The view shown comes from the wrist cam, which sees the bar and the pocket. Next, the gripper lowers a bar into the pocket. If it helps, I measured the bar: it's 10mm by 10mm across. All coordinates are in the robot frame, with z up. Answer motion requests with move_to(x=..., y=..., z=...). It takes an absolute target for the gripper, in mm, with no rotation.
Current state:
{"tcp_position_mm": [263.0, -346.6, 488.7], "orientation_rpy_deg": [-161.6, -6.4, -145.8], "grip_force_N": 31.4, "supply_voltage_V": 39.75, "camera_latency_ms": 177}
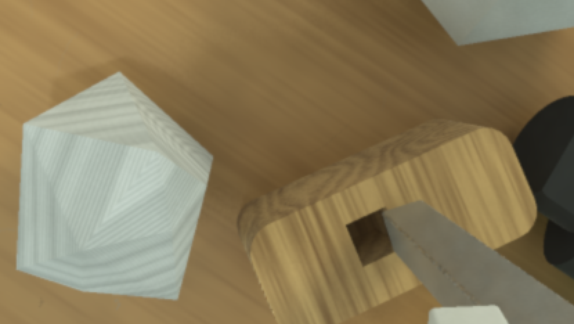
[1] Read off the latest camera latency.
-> 177 ms
